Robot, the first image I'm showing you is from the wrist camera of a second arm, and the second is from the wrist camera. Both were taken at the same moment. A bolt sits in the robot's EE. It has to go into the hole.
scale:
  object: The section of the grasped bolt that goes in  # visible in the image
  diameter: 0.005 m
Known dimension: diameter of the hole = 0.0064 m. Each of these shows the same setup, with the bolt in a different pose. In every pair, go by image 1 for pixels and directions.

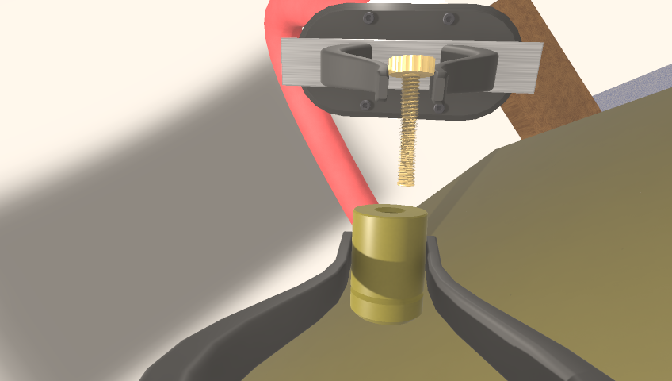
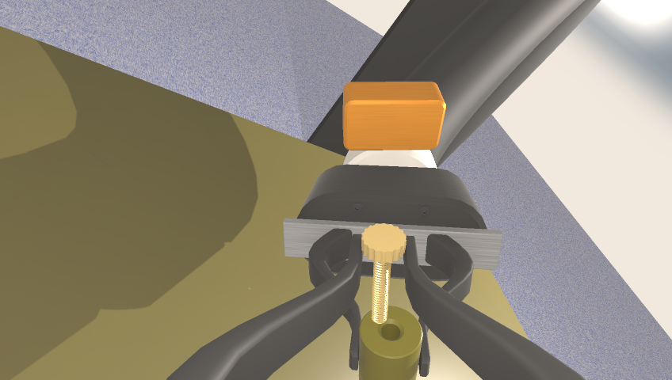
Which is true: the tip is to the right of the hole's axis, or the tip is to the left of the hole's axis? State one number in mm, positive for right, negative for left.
4.0
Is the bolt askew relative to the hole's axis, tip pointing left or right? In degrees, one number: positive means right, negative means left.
0
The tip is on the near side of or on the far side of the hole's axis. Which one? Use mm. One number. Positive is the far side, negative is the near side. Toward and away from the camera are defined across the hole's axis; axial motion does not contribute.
1.2
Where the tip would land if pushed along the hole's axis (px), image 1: [404, 209]

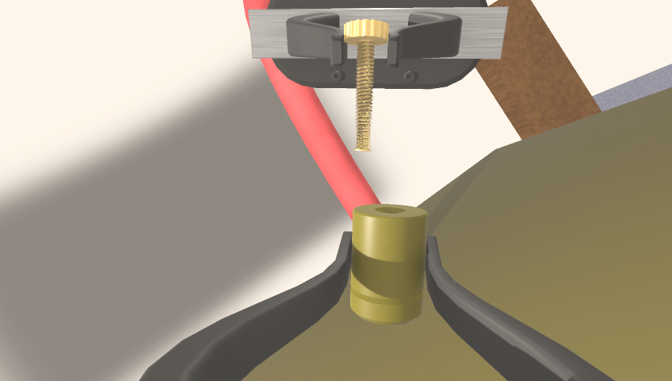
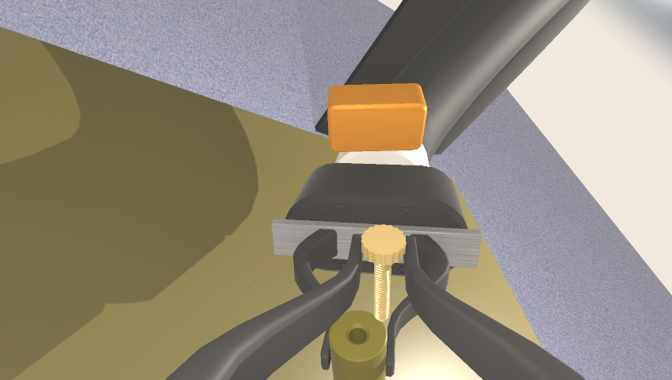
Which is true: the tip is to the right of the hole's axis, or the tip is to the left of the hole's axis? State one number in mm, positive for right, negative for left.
-8.1
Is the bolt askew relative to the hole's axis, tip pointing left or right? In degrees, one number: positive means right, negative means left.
0
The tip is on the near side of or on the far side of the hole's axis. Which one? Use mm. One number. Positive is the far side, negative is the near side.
3.3
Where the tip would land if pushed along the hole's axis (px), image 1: [360, 206]

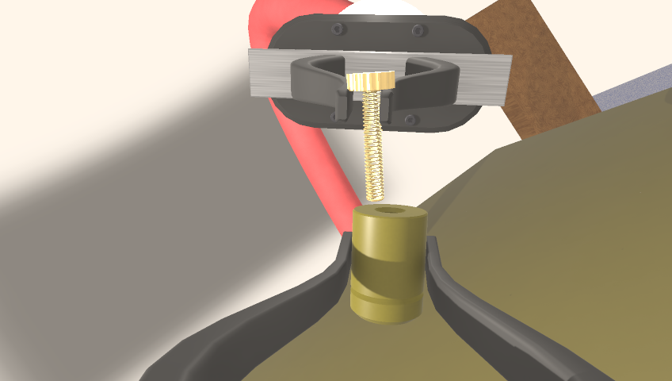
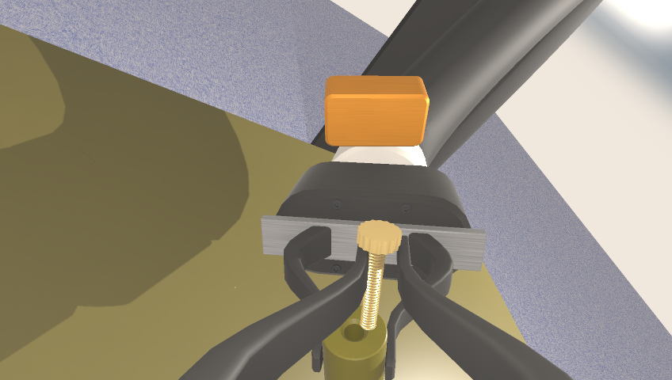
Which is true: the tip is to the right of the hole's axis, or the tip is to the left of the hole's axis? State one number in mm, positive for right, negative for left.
-4.1
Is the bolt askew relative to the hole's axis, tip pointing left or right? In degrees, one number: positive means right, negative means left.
4
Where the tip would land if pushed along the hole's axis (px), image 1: [374, 209]

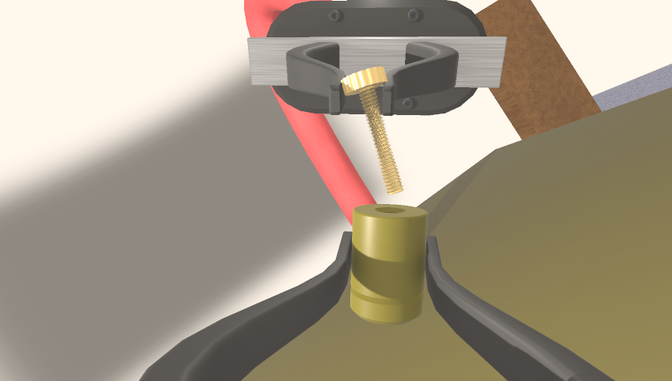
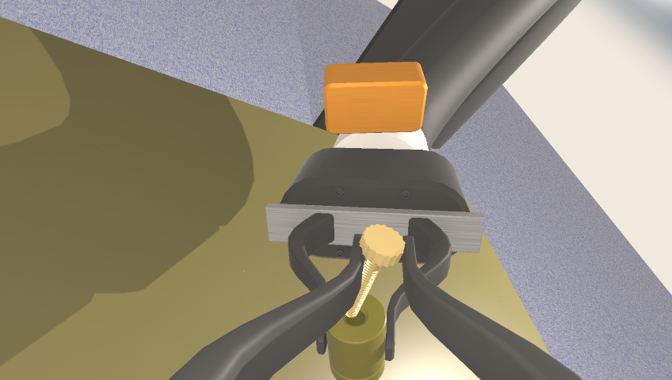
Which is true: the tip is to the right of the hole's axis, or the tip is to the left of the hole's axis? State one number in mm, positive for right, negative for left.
1.3
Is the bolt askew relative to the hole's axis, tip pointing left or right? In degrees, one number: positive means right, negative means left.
18
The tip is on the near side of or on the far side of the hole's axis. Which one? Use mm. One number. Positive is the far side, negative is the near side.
2.1
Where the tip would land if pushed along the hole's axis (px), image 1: [394, 208]

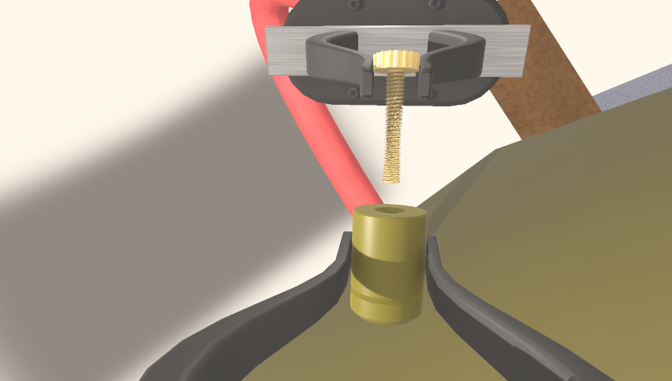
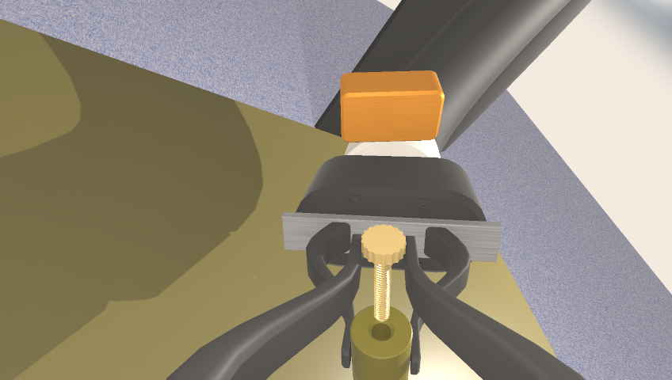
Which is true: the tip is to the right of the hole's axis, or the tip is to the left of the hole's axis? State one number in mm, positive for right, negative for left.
0.0
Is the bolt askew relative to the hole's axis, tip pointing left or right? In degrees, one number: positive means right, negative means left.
0
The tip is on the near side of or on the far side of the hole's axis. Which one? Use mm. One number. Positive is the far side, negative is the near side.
0.0
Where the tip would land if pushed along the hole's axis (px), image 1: [390, 210]
